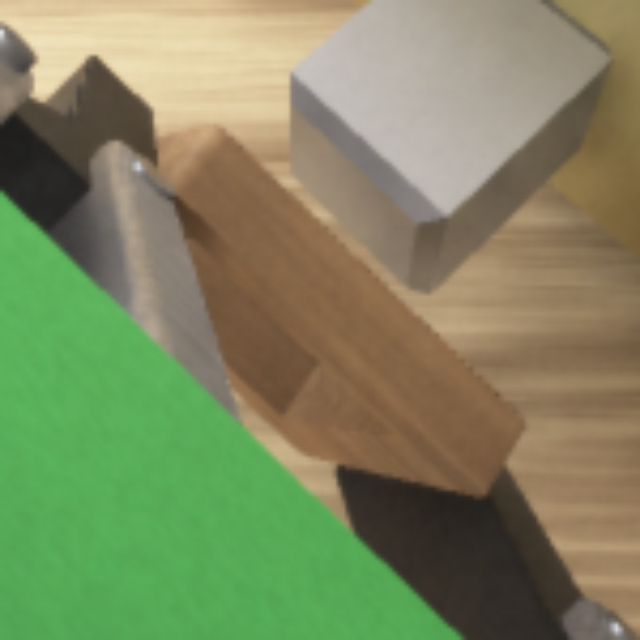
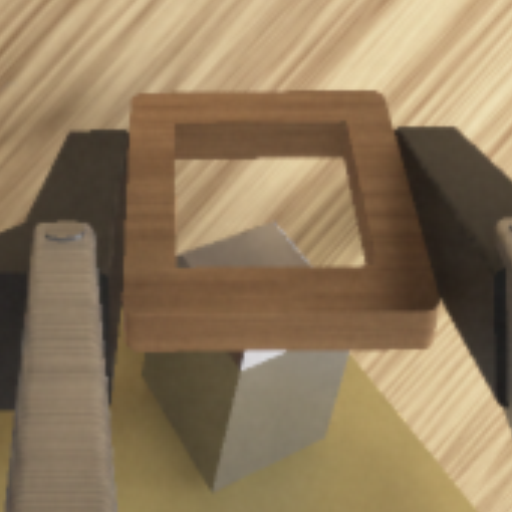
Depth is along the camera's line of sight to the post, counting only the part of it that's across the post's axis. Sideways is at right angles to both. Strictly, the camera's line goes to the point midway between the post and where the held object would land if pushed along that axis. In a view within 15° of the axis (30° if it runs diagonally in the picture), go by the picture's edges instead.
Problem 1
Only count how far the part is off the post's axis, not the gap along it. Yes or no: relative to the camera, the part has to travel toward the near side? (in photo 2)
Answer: No

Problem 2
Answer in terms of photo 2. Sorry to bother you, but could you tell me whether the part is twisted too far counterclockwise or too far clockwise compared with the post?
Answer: Clockwise

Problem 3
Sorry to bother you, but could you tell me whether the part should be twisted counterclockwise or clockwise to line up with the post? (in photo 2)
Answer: Counterclockwise

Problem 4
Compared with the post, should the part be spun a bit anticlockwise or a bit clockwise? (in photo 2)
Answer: anticlockwise

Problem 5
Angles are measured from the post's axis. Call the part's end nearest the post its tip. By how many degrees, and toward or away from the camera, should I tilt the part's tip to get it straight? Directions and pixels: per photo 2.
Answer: 7.3 degrees, toward the camera.

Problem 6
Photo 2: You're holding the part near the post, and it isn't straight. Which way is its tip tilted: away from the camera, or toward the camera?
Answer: away

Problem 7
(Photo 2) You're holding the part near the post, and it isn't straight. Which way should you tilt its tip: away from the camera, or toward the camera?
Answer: toward

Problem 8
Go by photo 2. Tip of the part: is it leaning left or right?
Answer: Right.

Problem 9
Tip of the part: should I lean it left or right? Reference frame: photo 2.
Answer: Left.

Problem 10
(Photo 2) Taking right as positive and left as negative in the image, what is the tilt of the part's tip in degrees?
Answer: 7.7°

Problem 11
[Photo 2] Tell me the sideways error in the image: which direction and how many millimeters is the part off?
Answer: Left, 1.0 mm
